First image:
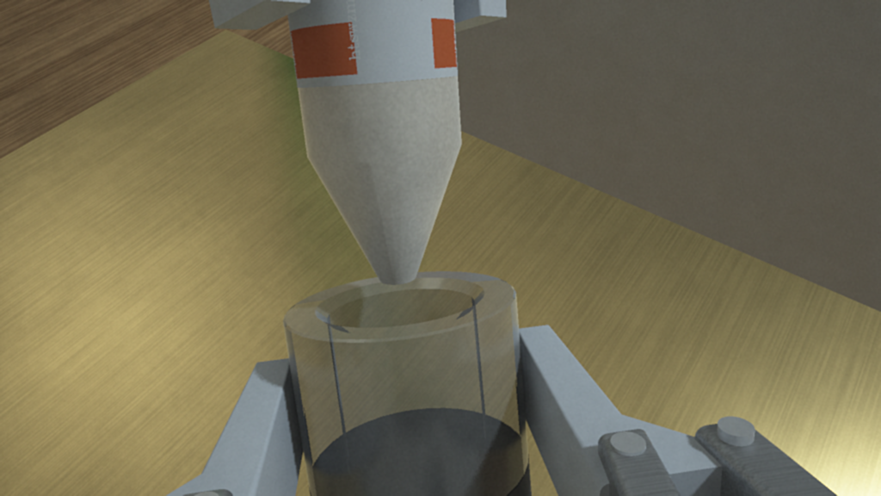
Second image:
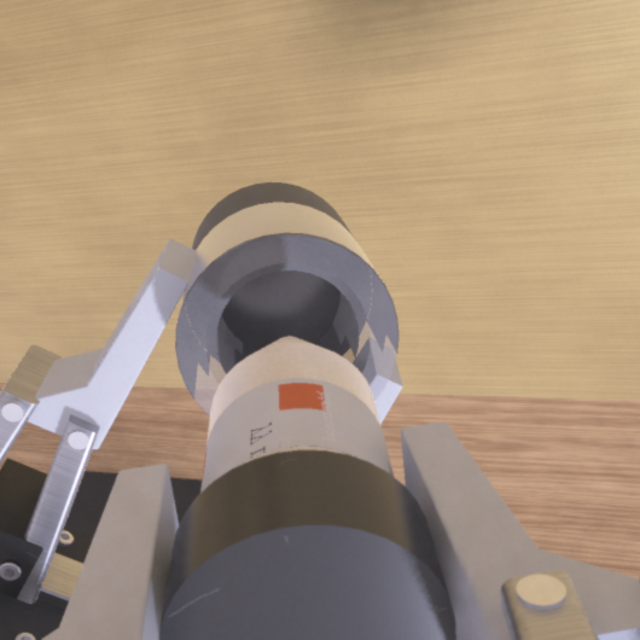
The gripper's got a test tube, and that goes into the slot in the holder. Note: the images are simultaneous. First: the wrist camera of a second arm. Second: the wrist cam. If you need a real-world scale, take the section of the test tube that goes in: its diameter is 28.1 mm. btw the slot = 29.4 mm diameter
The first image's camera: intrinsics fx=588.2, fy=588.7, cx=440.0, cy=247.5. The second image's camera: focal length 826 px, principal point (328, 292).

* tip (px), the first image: (397, 278)
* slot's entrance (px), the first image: (400, 299)
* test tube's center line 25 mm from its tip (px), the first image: (385, 150)
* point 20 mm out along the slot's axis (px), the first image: (388, 198)
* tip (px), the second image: (289, 352)
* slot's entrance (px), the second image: (289, 343)
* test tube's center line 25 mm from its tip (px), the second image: (293, 417)
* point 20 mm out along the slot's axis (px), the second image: (296, 380)
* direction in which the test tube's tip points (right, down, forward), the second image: [-0.07, -0.38, 0.92]
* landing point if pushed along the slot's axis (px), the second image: (287, 345)
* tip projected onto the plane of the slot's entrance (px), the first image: (400, 300)
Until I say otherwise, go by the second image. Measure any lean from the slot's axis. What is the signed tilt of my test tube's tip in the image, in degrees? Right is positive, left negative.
3.1°
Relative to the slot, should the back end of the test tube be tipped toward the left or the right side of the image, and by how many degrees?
Toward the right side, 3.1 degrees
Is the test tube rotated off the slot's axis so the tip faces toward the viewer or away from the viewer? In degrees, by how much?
5.4 degrees toward
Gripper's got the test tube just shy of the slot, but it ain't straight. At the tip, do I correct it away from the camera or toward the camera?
Away
